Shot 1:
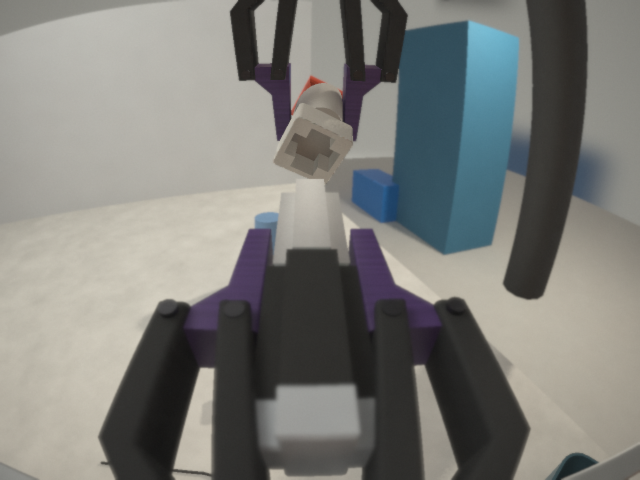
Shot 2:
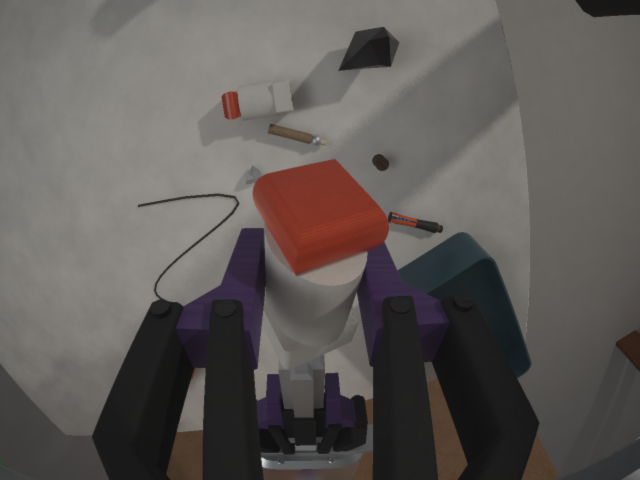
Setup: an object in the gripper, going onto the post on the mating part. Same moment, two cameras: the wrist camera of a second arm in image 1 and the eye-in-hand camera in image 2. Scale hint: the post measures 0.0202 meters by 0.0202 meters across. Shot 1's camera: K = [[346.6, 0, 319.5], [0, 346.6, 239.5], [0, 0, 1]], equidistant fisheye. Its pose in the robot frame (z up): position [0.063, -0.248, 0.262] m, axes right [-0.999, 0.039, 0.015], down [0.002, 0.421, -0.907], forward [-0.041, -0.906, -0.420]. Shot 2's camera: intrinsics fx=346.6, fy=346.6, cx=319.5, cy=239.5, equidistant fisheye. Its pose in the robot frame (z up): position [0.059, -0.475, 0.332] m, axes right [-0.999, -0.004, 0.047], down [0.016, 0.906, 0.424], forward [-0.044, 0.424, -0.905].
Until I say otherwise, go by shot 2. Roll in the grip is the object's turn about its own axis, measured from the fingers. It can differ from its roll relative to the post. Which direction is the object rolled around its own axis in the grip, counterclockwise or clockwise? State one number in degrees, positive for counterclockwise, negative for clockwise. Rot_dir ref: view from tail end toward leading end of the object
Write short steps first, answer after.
Across its leading end, its midline runs from (268, 338) to (335, 311)
Square in the fingers, that would run from (264, 323) to (340, 325)
So it's rolled about 26° counterclockwise
So: +26
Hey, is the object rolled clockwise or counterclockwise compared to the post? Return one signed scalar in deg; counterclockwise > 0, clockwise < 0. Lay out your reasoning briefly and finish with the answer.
Across its leading end, its midline runs from (268, 338) to (335, 311)
Matched to the post, that would run from (264, 323) to (340, 325)
So it's rolled about 26° counterclockwise
So: +26
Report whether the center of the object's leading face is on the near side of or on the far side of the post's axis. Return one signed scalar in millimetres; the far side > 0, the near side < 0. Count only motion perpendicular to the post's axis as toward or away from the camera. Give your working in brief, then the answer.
Shot 2: leading end at (302, 325), post at (301, 358)
Shot 1: leading end at (312, 153), post at (309, 201)
Let g be the gap along the axis, d the offset away from shot 2's camera, and s the offset to the right in shot 2
s ≈ 1.1 mm
In shot 2 it looks 11.9 mm out along the axis: 0.57 g + 0.82 d - 0.01 s = 11.9
In shot 1 it looks 21.1 mm out along the axis: 0.49 g - 0.87 d - 0.04 s = 21.1
Solving: g = 30.9 mm, d = -6.9 mm
So: -6.9
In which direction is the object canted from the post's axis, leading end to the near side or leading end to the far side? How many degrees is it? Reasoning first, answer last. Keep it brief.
Leading end at (302, 325)
50 mm back along its center line: (316, 223)
If it were straight, that would be at (299, 201)
The difference has a component of 18.9 px to the near side
At about 2.05 px/mm, that's 18.9 / 2.05 = 9.2 mm
Its tail end leans asin(9.2 / 50) = 11° that way, so its leading end points to the far side
So: 11° to the far side
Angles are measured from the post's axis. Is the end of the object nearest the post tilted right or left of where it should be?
left
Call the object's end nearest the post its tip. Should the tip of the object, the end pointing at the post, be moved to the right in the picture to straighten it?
Yes
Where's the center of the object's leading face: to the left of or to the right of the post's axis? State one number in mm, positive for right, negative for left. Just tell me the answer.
+1.1
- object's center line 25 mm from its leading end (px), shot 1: (315, 126)
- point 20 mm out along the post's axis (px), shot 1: (309, 177)
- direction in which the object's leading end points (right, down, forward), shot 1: [-0.05, 0.72, -0.69]
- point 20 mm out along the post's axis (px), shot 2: (300, 329)
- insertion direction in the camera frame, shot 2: [-0.01, 0.81, 0.59]
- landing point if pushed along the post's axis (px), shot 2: (304, 371)
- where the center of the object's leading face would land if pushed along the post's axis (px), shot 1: (313, 185)
